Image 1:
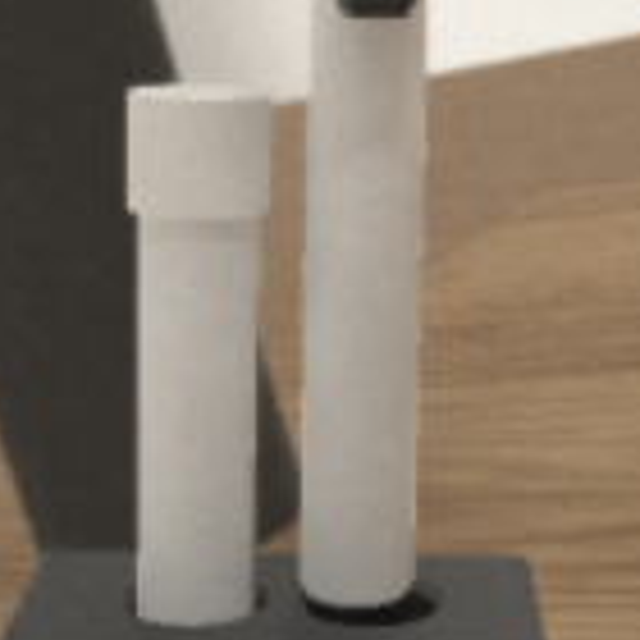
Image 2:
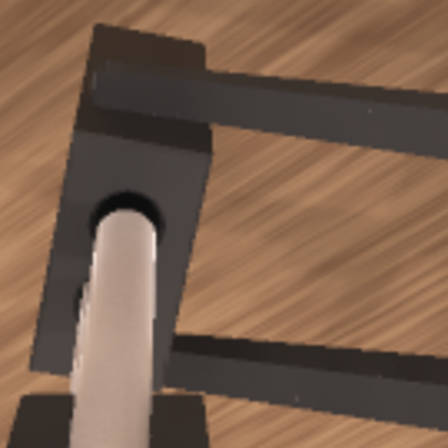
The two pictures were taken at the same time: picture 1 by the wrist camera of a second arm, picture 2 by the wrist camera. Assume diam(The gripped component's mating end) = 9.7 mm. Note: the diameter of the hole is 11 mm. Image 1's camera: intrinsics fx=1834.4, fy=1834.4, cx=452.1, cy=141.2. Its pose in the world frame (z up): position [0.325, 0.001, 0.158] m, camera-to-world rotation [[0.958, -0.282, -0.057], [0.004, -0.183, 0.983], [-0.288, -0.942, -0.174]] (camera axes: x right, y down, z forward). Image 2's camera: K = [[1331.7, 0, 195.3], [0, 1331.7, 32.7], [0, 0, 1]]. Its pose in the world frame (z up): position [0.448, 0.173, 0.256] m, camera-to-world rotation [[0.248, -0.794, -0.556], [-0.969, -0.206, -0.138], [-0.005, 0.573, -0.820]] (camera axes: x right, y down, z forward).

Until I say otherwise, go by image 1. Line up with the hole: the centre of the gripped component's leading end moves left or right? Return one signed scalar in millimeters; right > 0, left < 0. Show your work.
Tip at (356, 587), hole at (370, 598)
Gap along the axis ≈ 1.1 mm
Pushed straight in, it lands at (356, 599)
Its miss has a component of 14.1 px left
Scale that way ≈ 11.7 px/mm
Offset = 14.1 / 11.7 = 1.2 mm
Answer: +1.2
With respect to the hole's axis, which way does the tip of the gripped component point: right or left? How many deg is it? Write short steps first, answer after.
Tip at (356, 587)
30 mm back along its center line: (363, 241)
If it were straight, that would be at (363, 241)
The difference has a component of 0.0 px left
At about 12.01 px/mm, that's 0.0 / 12.01 = 0.0 mm
Its rear end leans asin(0.0 / 30) = 0° that way
Answer: 0°
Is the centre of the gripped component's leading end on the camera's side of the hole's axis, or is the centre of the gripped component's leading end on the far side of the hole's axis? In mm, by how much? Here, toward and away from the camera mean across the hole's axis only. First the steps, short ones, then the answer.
Image 1: tip at (356, 587), hole at (370, 598)
Image 2: tip at (126, 235), hole at (126, 225)
Let g be the gap along the axis, d the offset away from image 1's camera, and s the offset to the right in image 1
s ≈ -1.2 mm
In image 1 it looks 0.9 mm out along the axis: 0.93 g + 0.36 d = 0.9
In image 2 it looks 0.0 mm across the axis (right is positive): -0.99 d + 0.11 s = 0.0
Solving: g = 1.0 mm, d = -0.1 mm
Answer: 0.1 mm to the camera's side
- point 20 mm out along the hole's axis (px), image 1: (375, 370)
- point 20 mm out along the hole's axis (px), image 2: (122, 282)
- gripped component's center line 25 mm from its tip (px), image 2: (120, 308)
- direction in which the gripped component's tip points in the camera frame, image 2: [-0.02, -0.28, 0.96]
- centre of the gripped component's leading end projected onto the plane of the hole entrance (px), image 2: (126, 232)
